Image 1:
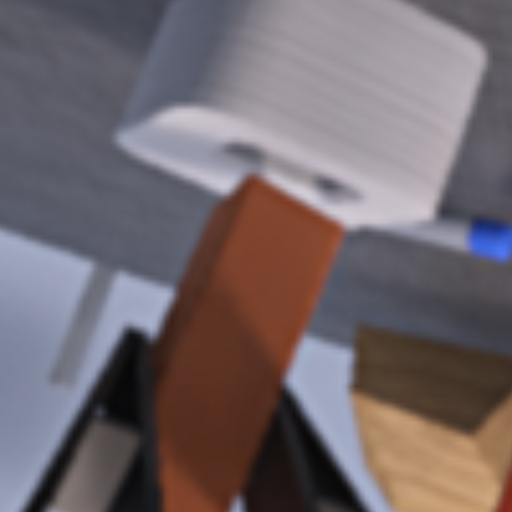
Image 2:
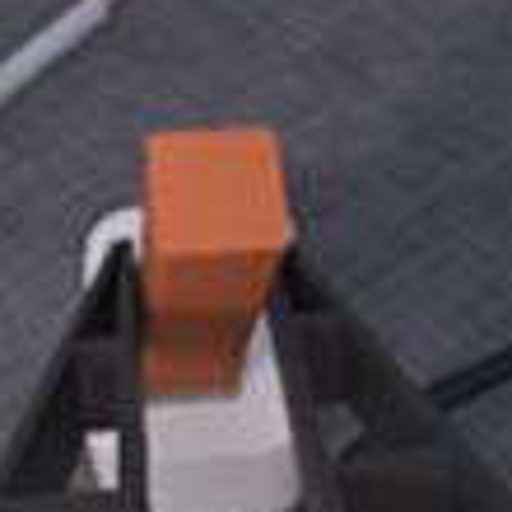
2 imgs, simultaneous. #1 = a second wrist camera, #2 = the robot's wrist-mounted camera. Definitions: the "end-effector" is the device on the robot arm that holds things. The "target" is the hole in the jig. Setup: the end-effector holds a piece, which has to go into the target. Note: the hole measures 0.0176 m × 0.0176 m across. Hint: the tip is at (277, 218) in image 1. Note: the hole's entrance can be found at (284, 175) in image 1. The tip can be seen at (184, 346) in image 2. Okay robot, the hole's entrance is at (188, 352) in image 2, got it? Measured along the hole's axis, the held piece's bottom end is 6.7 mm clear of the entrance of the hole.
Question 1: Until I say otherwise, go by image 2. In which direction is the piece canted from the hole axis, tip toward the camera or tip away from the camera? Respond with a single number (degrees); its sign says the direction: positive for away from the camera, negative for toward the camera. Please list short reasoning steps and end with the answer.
Tip at (184, 346)
50 mm back along its center line: (210, 225)
If it were straight, that would be at (153, 126)
The difference has a component of 90.4 px toward the camera
At about 5.74 px/mm, that's 90.4 / 5.74 = 15.7 mm
Its back end leans asin(15.7 / 50) = 18° that way, so its tip points away from the camera
=> 18
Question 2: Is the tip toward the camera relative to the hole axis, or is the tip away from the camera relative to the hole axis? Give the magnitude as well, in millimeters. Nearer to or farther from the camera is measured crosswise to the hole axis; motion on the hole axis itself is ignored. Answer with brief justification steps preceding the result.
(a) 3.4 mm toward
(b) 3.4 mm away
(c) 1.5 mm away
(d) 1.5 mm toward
Image 2: tip at (184, 346), hole at (188, 352)
Image 1: tip at (277, 218), hole at (284, 175)
Let g be the gap along the axis, d the offset away from image 2's camera, and s the offset to the right in image 2
s ≈ -0.5 mm
In image 2 it looks 1.0 mm out along the axis: 0.57 g + 0.82 d = 1.0
In image 1 it looks 5.9 mm out along the axis: 0.98 g + 0.19 d - 0.04 s = 5.9
Solving: g = 6.7 mm, d = -3.4 mm
=> a
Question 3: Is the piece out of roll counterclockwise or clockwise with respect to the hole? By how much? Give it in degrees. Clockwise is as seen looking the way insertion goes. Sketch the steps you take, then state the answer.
Across its tip, its midline runs from (137, 349) to (230, 343)
Matched to the hole, that would run from (137, 347) to (231, 346)
So it's rolled about 3° counterclockwise
=> 3 degrees counterclockwise
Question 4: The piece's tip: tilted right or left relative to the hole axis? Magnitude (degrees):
6 degrees left
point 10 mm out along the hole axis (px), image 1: (259, 241)
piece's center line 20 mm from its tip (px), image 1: (224, 343)
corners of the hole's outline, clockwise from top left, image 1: (210, 155), (248, 144), (362, 195), (315, 202)
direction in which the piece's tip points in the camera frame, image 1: [0.37, -0.80, 0.47]
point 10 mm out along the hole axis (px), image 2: (183, 317)
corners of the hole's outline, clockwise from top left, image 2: (136, 314), (237, 307), (242, 392), (136, 399)
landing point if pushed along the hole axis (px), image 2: (187, 369)
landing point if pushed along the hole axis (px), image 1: (293, 173)
